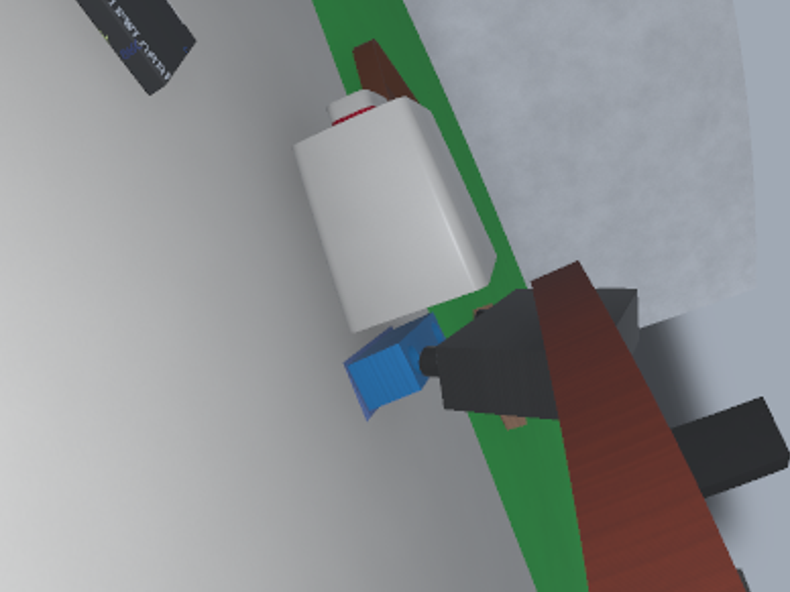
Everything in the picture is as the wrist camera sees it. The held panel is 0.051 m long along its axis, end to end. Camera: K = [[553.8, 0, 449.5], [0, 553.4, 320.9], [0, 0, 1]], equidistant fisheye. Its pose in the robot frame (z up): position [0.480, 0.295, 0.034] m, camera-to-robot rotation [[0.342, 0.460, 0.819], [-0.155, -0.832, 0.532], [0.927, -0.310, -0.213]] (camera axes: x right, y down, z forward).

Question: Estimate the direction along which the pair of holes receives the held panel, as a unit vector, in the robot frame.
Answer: [0.06, -0.07, -1.00]
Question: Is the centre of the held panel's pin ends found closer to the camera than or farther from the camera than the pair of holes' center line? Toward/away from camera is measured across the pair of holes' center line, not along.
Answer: Closer
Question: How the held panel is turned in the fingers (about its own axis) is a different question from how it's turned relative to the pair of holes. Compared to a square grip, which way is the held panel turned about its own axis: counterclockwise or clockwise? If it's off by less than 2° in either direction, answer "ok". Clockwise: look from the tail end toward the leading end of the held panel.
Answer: Clockwise
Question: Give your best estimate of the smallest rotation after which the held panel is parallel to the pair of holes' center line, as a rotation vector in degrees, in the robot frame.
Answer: [-28, 1, -2]
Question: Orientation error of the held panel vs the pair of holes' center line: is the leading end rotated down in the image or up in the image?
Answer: Up
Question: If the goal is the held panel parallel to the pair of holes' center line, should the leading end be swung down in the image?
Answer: Yes
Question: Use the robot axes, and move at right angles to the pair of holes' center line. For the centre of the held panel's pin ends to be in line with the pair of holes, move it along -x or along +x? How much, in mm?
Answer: +x, 5.3 mm
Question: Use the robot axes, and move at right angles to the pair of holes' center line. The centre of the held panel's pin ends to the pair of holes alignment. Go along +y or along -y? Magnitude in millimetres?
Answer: +y, 5.3 mm
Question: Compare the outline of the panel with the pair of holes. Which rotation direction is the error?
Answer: Counterclockwise
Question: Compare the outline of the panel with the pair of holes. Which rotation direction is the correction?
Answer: Clockwise
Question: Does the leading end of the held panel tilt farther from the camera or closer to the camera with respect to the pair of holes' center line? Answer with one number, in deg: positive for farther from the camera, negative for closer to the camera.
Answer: +17
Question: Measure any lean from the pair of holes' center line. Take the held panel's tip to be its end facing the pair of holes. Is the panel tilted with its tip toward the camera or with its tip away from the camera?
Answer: It's tilted 17° with its tip away from the camera.
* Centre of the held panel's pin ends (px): (454, 340)
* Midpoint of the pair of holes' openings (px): (427, 345)
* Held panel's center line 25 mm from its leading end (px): (532, 342)
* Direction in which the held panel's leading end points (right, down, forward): [-0.88, -0.02, 0.47]
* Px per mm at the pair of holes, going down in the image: 3.1
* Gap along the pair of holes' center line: 10.5 mm
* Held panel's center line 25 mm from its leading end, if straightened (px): (530, 307)
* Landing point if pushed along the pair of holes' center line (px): (423, 353)
